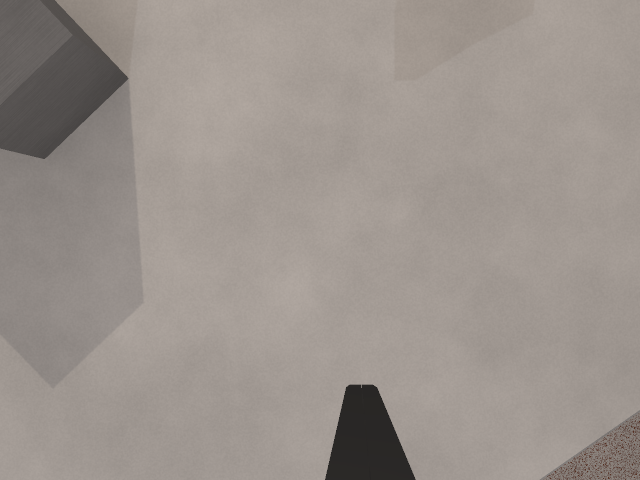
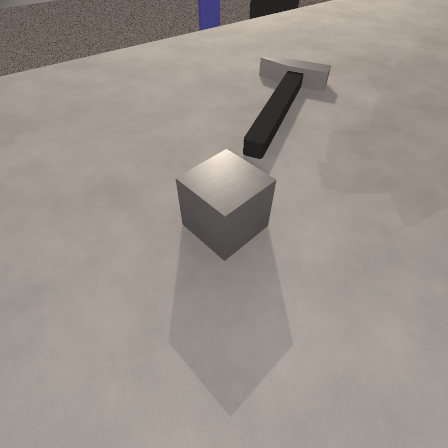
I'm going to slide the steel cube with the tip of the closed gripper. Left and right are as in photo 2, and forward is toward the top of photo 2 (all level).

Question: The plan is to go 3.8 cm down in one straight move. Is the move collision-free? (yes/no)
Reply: yes
